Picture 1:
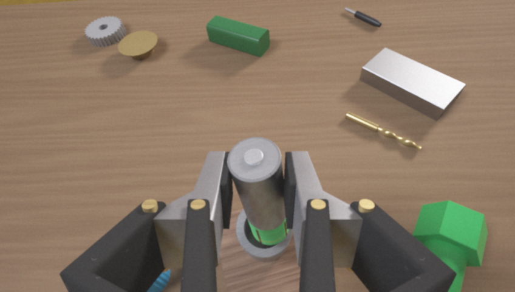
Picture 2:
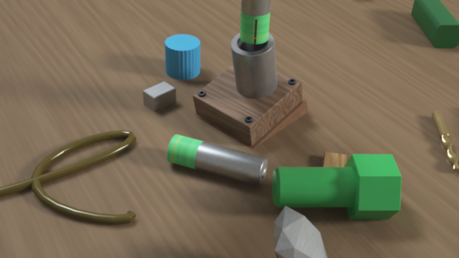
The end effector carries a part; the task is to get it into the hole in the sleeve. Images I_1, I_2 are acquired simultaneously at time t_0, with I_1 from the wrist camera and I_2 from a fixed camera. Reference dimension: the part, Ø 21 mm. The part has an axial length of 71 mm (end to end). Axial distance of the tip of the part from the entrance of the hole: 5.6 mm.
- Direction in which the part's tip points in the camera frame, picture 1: [0.12, 0.58, 0.81]
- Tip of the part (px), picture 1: x=270, y=226
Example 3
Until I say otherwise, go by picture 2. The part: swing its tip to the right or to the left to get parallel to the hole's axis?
Right
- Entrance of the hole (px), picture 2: x=252, y=42
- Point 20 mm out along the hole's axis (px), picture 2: x=250, y=19
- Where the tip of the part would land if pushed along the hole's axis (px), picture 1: x=270, y=228
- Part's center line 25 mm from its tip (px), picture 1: x=265, y=207
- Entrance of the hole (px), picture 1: x=264, y=227
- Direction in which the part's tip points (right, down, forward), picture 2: [-0.03, 0.83, 0.56]
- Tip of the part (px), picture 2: x=253, y=38
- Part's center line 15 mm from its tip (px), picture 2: x=255, y=19
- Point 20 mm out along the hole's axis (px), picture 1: x=263, y=221
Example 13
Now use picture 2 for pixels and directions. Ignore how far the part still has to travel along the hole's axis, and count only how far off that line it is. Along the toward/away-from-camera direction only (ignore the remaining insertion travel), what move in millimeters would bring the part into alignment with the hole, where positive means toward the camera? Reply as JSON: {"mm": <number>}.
{"mm": -3.3}
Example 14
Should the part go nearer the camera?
No
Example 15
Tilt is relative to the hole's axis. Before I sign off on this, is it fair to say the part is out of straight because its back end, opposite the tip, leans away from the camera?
Yes
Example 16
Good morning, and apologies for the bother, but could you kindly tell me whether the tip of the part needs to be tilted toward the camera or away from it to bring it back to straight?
Away
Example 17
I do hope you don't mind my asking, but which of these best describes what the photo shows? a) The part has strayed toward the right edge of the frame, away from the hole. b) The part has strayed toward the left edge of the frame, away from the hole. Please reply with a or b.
a
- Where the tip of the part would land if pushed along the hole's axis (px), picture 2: x=254, y=44
